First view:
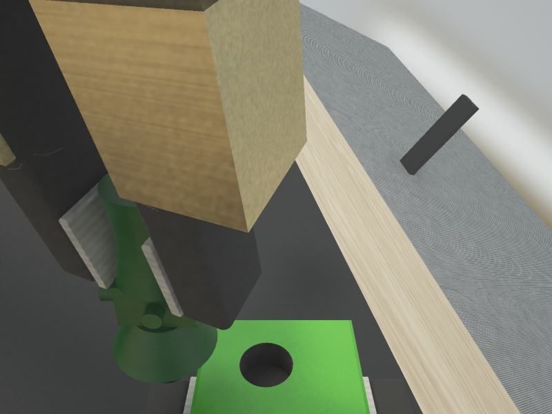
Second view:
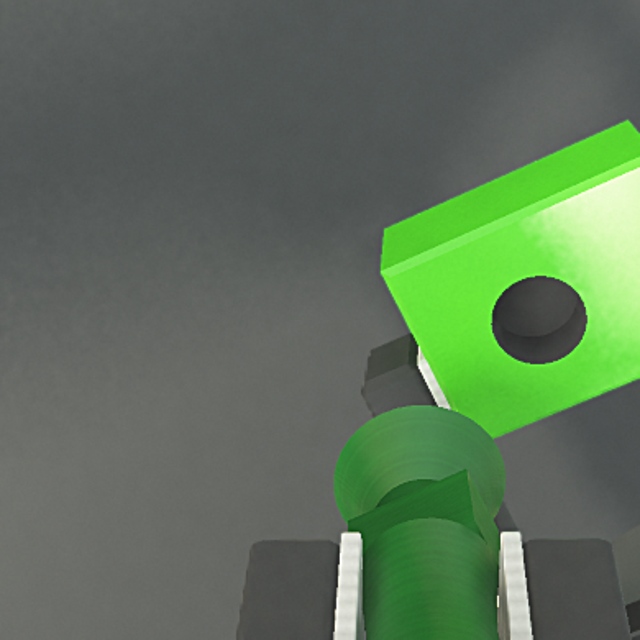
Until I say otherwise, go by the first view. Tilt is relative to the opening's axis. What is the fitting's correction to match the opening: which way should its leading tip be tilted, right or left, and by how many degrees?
Right, 2 degrees
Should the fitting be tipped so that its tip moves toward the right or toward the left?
Its tip should move toward the right.
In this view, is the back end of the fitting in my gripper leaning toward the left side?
No
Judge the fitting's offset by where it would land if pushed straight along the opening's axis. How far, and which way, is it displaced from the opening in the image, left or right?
26.5 mm left
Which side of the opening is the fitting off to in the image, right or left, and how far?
Left, 26.5 mm
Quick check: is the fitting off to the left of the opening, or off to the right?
It's off to the left.
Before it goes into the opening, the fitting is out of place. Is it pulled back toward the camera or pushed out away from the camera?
Pulled back
